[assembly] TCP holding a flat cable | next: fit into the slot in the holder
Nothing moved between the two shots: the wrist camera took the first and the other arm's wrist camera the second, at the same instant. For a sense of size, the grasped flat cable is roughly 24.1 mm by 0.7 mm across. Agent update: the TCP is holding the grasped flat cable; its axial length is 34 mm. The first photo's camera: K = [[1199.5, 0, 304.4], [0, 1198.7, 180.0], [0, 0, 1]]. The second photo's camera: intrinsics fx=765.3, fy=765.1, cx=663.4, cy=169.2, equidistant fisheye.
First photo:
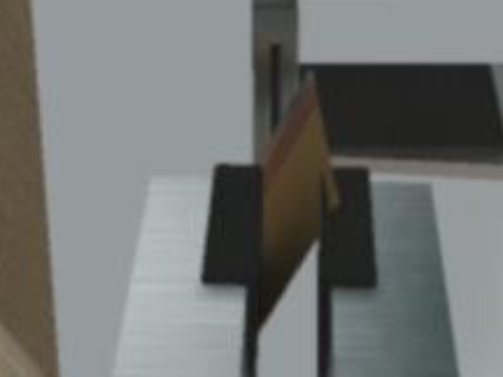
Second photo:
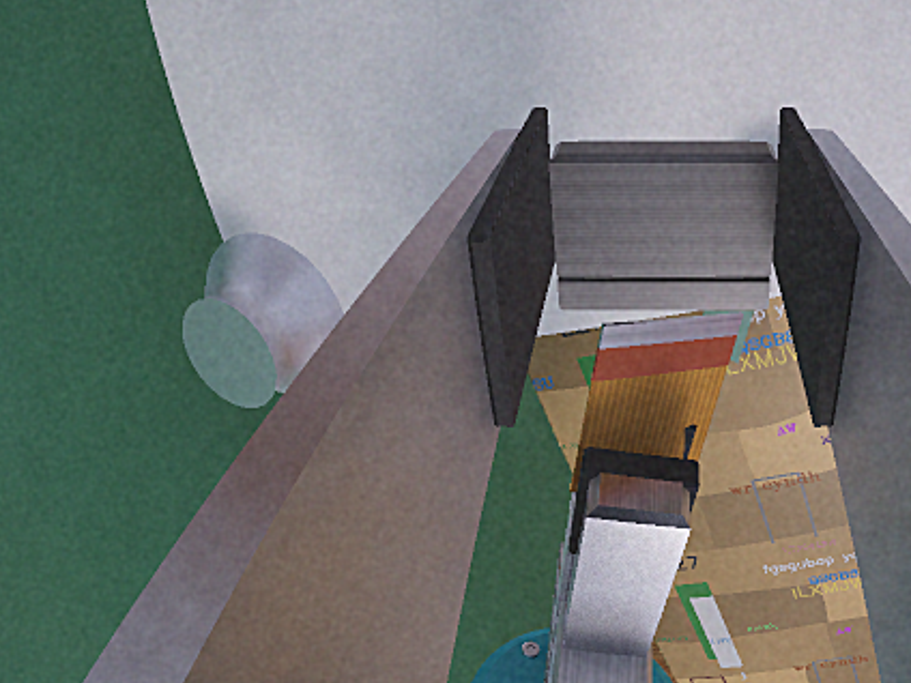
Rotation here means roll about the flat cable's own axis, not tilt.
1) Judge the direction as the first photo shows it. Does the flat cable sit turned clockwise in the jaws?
Yes
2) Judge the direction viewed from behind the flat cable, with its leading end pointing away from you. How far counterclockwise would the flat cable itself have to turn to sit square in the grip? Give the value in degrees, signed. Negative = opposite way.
26
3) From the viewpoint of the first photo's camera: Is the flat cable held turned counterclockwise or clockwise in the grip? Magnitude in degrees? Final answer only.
26 degrees clockwise
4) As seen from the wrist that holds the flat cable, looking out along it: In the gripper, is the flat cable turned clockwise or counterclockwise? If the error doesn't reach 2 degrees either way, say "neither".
Clockwise
